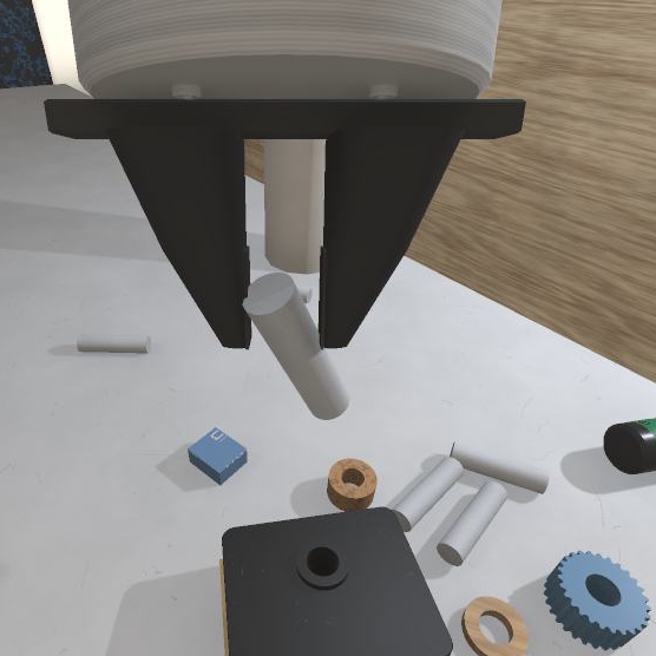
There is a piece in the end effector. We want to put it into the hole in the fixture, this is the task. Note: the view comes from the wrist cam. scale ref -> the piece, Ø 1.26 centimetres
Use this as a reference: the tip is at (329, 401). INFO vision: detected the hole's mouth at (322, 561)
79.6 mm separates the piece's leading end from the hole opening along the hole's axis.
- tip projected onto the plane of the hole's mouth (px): (318, 561)
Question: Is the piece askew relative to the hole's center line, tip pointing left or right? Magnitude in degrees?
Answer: 18° right
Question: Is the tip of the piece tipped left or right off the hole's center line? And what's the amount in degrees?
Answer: 18° right
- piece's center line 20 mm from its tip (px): (307, 363)
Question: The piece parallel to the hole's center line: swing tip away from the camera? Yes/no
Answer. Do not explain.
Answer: no
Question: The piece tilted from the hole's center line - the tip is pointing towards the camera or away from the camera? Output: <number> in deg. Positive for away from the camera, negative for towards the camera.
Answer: 22
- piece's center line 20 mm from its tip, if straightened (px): (333, 344)
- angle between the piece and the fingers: 38°
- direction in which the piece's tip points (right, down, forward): [0.36, 0.56, 0.75]
